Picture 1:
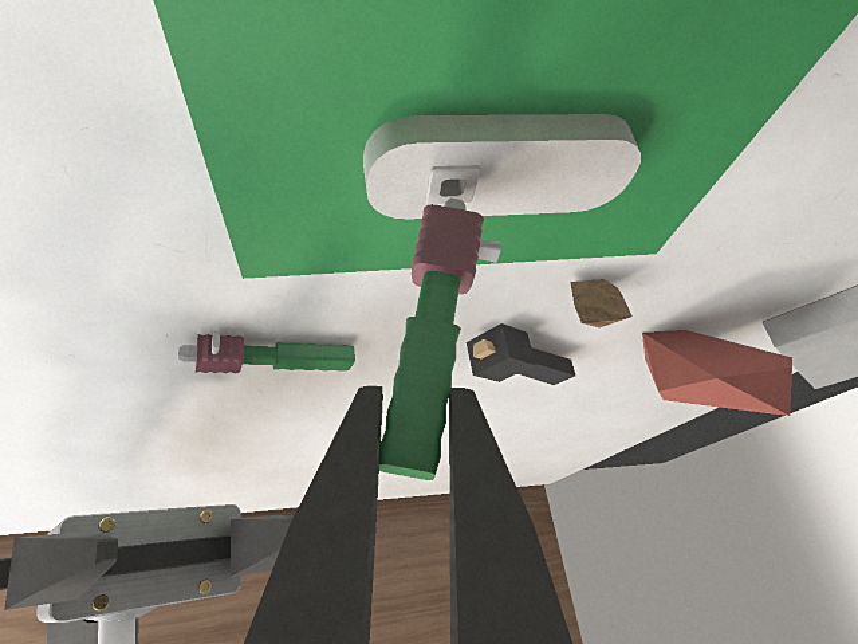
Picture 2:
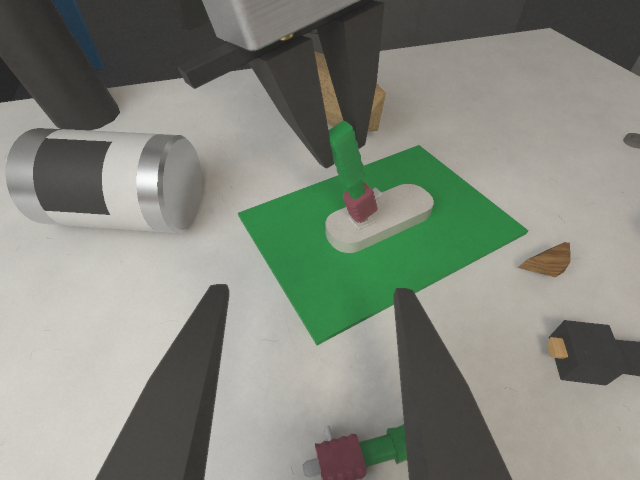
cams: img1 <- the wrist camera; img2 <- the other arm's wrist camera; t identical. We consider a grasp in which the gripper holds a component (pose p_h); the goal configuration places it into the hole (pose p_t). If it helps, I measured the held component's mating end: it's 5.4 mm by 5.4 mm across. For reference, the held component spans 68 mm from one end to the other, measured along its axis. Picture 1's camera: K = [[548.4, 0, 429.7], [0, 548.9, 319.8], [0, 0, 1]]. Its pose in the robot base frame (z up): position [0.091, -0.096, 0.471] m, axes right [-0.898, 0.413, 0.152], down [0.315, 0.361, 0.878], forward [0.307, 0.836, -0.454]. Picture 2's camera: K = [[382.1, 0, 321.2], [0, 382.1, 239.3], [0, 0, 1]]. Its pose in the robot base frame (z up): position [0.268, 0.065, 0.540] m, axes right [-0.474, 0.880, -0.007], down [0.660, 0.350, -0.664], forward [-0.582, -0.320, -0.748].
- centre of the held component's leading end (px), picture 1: (455, 203)
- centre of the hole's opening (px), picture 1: (452, 188)
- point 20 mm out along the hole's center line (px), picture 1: (467, 253)
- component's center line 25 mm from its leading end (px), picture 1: (440, 287)
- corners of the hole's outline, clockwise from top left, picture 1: (442, 180), (466, 179), (462, 195), (439, 196)
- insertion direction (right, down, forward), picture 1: [-0.15, -0.88, 0.45]
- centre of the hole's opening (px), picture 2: (361, 218)
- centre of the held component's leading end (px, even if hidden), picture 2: (364, 216)
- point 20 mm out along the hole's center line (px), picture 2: (364, 192)
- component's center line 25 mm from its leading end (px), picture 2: (356, 190)
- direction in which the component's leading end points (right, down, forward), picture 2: [0.26, 0.49, 0.83]
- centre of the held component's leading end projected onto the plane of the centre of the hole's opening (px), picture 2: (364, 220)
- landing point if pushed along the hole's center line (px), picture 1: (453, 194)
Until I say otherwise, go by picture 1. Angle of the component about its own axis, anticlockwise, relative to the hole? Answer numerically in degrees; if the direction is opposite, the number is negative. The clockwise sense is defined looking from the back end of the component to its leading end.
2.5
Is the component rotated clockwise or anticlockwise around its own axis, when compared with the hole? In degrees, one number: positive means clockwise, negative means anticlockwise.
-2.5
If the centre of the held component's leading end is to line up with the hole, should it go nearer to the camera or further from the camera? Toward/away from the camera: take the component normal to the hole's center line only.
nearer
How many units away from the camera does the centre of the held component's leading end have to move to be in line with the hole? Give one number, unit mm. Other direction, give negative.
-2
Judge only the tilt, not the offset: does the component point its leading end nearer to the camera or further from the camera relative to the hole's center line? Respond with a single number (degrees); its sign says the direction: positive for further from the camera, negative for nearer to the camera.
3.9
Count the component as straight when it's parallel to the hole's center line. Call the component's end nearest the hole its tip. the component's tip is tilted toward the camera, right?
no
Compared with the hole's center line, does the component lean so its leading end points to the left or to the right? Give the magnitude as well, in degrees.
right, 17.8°
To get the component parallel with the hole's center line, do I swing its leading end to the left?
yes
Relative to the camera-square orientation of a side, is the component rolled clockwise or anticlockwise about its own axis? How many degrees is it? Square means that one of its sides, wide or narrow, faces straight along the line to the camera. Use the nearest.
clockwise, 0.4°
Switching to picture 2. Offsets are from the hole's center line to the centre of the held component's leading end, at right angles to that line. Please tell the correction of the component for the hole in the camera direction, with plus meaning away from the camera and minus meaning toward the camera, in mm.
+1 mm
